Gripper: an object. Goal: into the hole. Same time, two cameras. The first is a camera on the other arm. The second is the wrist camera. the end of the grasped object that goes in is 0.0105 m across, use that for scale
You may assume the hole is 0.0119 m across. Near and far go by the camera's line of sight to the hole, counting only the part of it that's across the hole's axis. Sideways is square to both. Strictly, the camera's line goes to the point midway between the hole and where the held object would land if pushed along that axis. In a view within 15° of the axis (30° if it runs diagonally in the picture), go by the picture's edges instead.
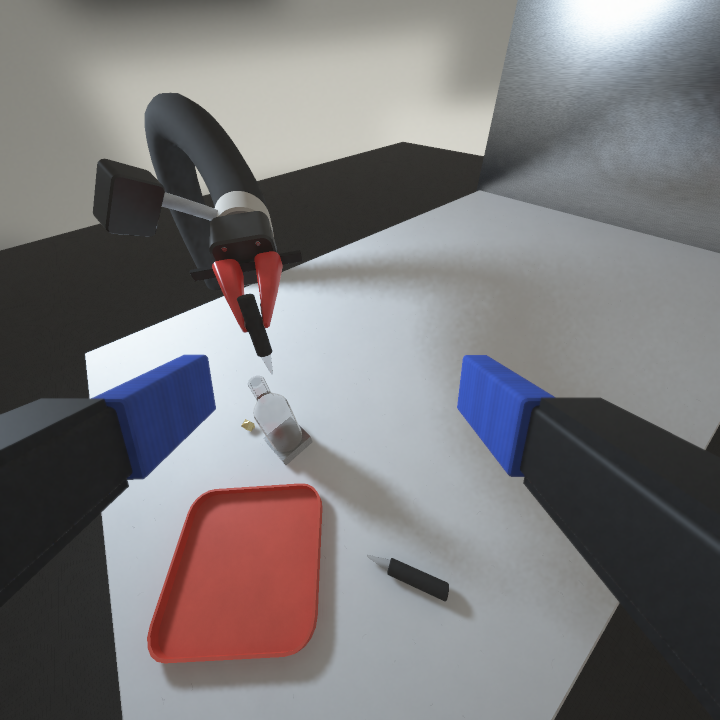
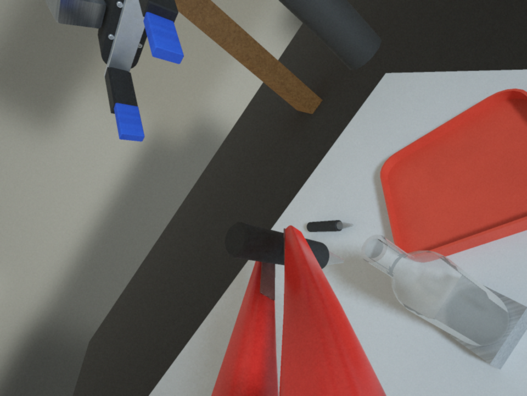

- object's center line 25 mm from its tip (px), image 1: [264, 352]
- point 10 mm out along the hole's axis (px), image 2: [362, 240]

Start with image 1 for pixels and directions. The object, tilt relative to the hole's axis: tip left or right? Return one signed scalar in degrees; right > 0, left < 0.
-6

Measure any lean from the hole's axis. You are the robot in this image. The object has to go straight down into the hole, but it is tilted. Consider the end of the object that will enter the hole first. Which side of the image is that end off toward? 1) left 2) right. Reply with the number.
1
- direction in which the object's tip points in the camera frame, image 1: [0.14, 0.86, 0.49]
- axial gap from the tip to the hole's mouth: 6 mm
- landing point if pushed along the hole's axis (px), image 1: [273, 377]

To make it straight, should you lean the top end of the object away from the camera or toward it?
toward

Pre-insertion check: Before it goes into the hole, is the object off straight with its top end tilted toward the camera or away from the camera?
Its top end is tilted 18° away from the camera.

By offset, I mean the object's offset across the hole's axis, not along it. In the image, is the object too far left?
No

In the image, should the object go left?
Yes
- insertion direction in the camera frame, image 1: [0.07, 0.67, 0.74]
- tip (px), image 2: [342, 260]
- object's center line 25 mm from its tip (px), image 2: [316, 255]
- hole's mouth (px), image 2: [373, 248]
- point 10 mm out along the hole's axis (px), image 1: [252, 375]
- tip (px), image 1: [272, 373]
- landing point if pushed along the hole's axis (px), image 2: [349, 264]
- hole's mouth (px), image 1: [256, 381]

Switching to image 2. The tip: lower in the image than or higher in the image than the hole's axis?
lower

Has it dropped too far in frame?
Yes
